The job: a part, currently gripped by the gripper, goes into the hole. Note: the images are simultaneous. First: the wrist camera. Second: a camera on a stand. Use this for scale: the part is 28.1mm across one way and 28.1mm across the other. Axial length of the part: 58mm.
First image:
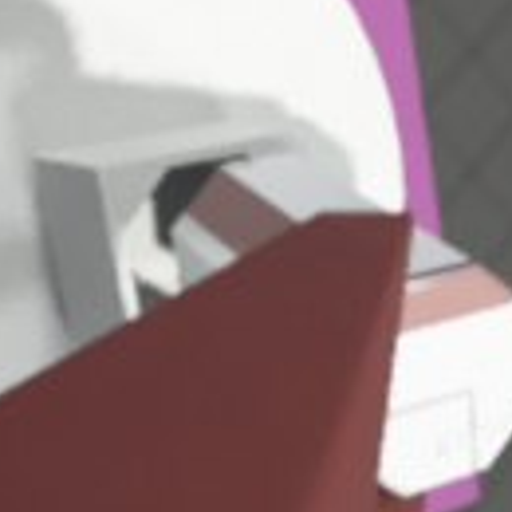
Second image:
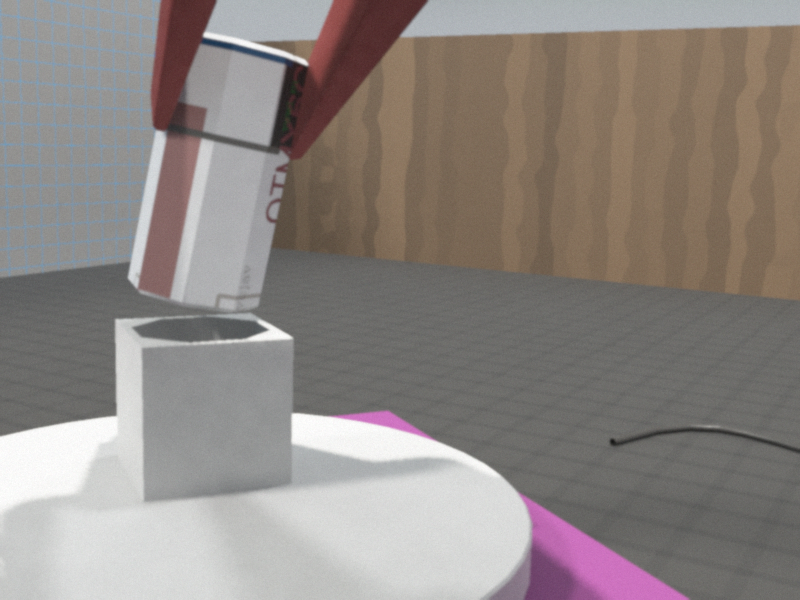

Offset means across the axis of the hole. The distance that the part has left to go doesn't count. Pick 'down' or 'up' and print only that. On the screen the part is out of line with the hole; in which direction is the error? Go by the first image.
up
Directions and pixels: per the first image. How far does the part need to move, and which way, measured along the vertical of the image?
2.8 mm toward the bottom
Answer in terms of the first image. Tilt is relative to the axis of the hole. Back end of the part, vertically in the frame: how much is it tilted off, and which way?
11°, down
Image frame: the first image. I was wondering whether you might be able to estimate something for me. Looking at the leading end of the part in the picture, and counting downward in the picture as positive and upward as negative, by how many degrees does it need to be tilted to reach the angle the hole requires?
+11°
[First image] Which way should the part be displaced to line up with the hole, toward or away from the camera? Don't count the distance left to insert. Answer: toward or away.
toward
